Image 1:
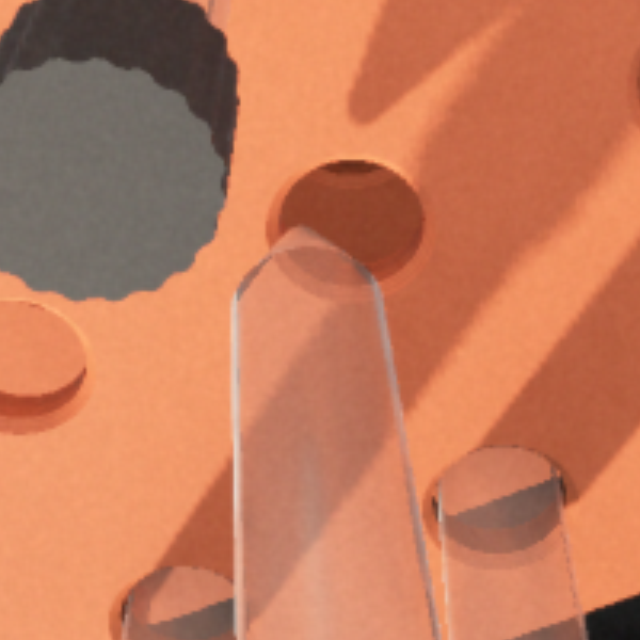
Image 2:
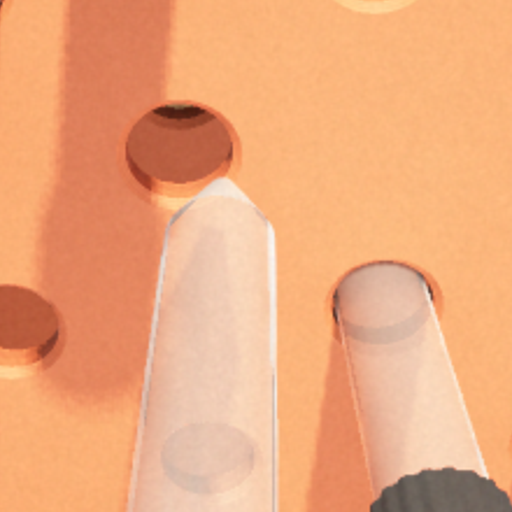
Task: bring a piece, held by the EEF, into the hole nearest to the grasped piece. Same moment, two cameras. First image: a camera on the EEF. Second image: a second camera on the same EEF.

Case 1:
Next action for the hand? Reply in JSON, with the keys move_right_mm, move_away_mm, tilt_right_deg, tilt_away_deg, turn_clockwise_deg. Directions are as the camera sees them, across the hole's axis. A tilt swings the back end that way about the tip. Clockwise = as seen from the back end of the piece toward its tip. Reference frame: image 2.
{"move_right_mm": -5.7, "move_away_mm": -1.0, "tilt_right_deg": 4, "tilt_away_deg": -2, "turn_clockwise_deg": 0}
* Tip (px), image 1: (301, 241)
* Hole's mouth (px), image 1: (351, 230)
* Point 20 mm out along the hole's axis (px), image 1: (352, 343)
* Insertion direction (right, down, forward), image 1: [-0.02, -0.41, 0.91]
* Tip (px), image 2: (222, 188)
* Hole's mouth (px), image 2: (179, 156)
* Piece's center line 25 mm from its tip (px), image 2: (215, 307)
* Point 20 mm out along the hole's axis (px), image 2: (179, 236)
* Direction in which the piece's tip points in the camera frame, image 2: [0.08, -0.44, 0.89]
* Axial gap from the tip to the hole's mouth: 7.4 mm
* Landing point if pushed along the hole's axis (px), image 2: (221, 161)
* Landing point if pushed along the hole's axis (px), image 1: (302, 203)
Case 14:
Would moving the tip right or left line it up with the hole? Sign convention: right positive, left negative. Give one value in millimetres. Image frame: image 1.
5.0
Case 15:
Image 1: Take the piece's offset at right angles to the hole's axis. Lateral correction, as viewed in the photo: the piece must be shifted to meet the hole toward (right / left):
Right
